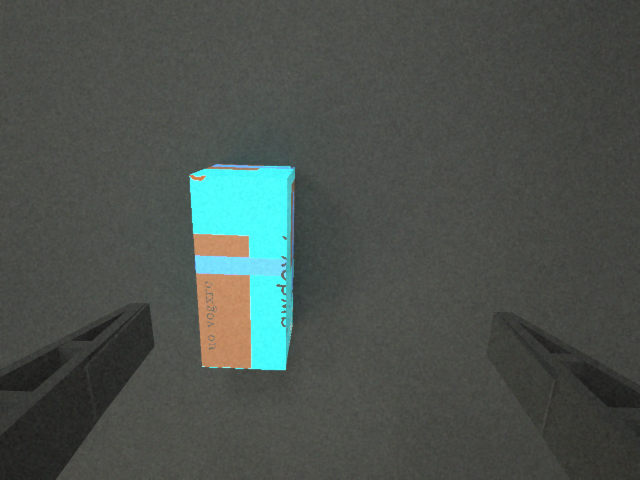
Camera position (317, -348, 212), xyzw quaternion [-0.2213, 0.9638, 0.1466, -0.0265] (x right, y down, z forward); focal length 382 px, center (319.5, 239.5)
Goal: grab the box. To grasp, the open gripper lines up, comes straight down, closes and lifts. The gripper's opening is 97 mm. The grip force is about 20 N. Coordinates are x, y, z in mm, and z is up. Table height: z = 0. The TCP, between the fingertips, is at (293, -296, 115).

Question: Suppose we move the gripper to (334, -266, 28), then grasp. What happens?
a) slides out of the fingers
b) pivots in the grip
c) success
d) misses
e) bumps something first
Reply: c
